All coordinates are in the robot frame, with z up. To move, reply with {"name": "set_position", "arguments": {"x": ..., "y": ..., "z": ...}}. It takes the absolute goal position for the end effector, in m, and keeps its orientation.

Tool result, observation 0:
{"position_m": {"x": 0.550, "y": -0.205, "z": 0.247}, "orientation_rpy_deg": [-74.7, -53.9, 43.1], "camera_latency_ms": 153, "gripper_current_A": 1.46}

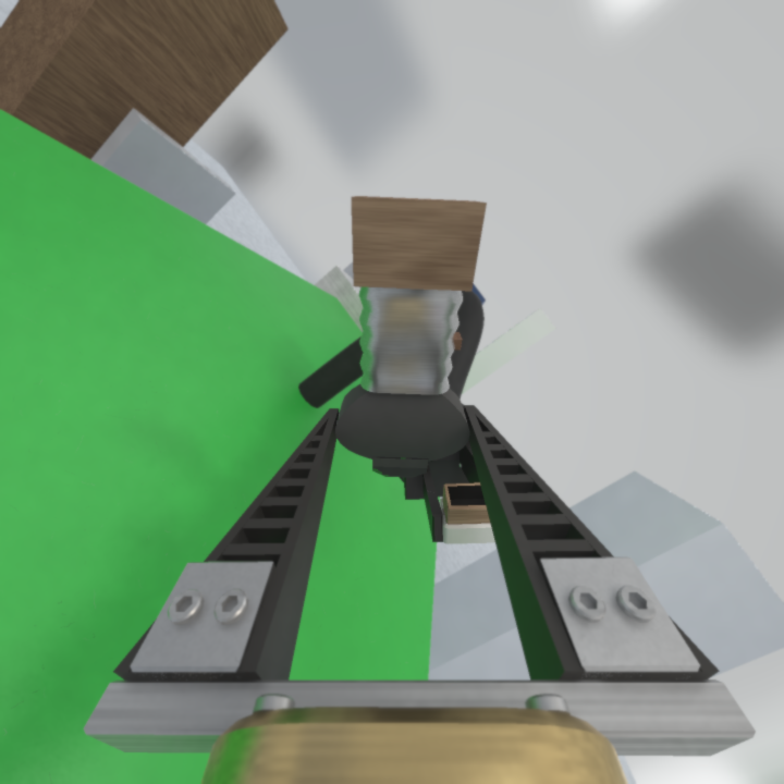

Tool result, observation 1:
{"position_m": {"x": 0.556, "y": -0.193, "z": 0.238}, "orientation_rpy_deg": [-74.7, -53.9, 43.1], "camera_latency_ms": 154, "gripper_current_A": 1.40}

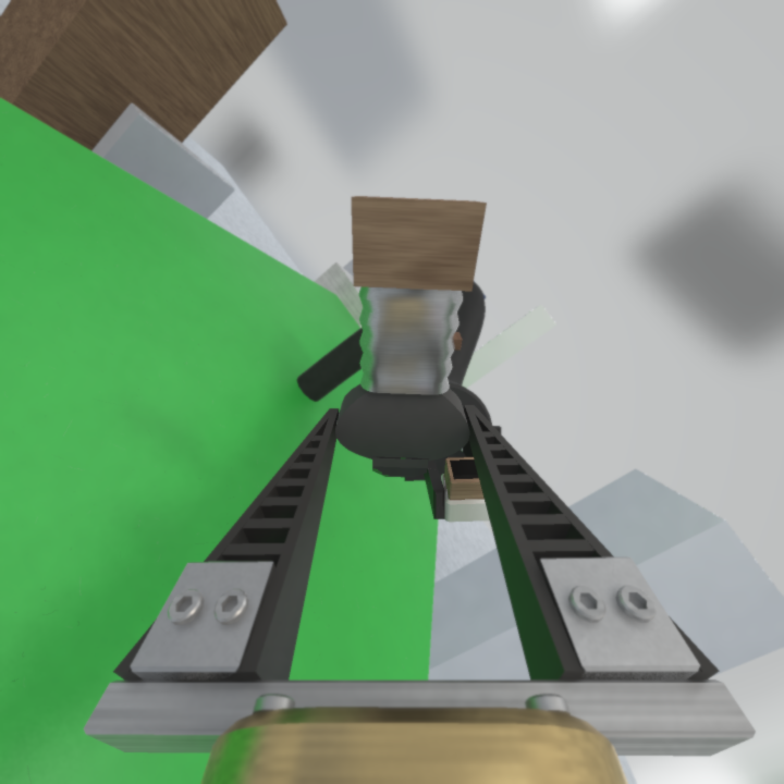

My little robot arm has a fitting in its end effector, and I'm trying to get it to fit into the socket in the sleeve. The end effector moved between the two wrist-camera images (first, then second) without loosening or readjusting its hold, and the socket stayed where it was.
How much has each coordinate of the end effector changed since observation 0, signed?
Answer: {"x": 0.006, "y": 0.012, "z": -0.009}

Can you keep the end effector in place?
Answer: {"name": "set_position", "arguments": {"x": 0.556, "y": -0.193, "z": 0.238}}
